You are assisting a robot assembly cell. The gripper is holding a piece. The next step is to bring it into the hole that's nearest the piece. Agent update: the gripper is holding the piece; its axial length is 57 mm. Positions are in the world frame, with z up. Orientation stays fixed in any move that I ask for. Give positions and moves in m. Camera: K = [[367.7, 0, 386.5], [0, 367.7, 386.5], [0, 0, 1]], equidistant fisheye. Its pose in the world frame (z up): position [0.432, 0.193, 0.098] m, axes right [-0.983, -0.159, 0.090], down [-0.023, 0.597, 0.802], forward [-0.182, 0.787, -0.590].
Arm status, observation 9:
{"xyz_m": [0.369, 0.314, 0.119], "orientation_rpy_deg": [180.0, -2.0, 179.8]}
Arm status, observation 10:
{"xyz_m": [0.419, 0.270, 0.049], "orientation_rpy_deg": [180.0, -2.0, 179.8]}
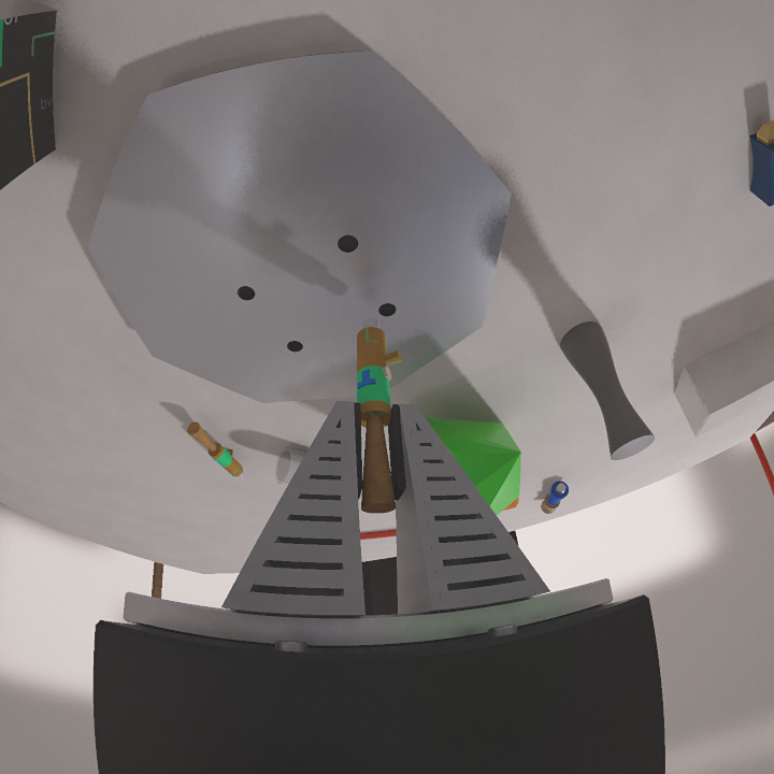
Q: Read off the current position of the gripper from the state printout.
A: [0.419, 0.270, 0.049]
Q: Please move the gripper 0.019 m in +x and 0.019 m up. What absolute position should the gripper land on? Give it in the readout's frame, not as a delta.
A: [0.438, 0.270, 0.068]
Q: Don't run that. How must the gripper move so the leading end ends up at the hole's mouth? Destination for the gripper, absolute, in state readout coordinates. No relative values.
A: [0.413, 0.270, 0.041]
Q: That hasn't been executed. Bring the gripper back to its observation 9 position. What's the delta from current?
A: [-0.050, 0.044, 0.070]
